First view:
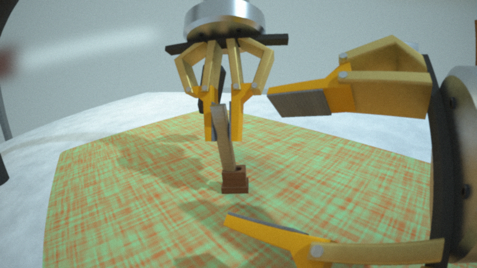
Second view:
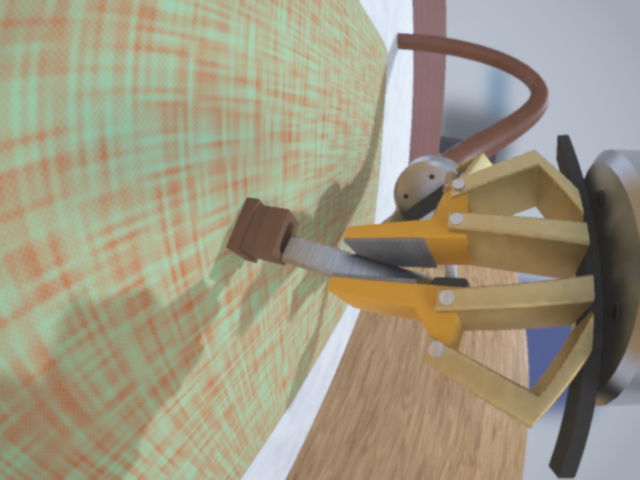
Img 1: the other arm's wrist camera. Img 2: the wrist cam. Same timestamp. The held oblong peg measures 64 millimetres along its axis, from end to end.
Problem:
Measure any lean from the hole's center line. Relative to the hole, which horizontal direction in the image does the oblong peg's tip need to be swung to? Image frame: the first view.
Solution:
Left

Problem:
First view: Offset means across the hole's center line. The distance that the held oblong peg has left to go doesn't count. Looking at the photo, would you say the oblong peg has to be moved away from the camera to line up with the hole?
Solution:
Yes

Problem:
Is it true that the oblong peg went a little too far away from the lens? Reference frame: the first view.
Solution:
No

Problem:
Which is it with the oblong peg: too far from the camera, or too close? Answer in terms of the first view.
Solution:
Too close to the camera, 2 mm.

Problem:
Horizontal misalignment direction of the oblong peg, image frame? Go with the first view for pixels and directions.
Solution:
left

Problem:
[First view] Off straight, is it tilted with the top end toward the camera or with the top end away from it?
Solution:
Top toward

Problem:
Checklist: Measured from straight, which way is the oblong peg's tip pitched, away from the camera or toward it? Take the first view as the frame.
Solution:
The tip is pitched 6° away from the camera.

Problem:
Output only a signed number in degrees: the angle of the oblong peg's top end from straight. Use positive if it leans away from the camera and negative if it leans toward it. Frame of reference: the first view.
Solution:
-6
